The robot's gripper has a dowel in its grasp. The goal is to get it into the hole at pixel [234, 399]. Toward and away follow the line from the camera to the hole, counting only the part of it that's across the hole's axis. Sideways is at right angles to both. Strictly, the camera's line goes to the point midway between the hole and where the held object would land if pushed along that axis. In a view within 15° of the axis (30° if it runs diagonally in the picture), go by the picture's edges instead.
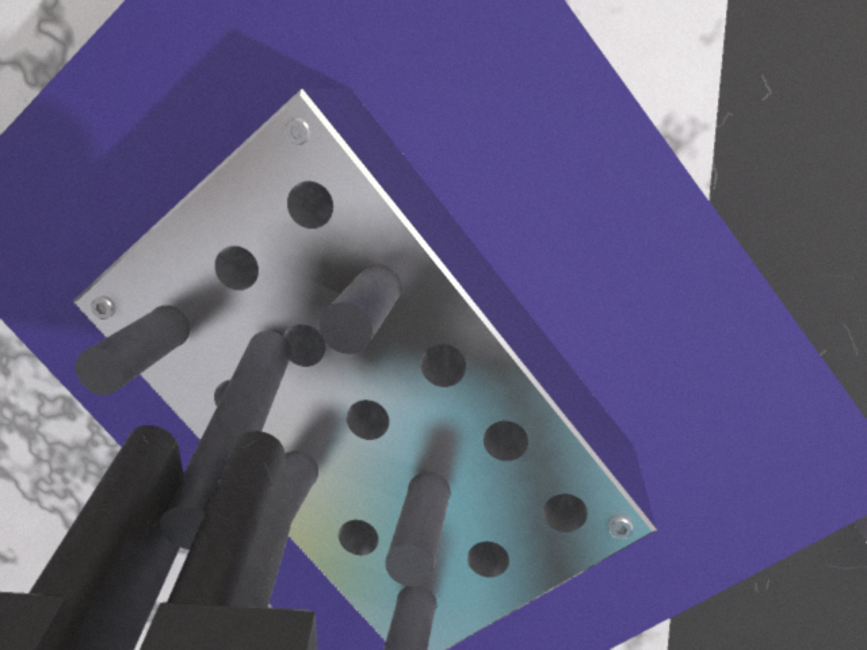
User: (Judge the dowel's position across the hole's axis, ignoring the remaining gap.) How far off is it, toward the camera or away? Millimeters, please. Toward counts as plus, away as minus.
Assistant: +15 mm
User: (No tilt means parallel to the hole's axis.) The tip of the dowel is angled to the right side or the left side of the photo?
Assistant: It is angled to the left side.
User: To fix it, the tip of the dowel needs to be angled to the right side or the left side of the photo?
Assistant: It needs to be angled to the right side.
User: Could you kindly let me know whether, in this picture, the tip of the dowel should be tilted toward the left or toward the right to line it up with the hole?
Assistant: The tip should be tilted toward the right.
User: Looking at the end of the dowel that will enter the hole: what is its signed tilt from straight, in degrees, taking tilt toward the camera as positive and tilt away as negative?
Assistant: 5°
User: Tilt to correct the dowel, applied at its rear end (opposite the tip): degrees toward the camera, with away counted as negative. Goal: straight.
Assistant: 5°
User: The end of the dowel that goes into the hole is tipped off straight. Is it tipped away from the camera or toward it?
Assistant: toward
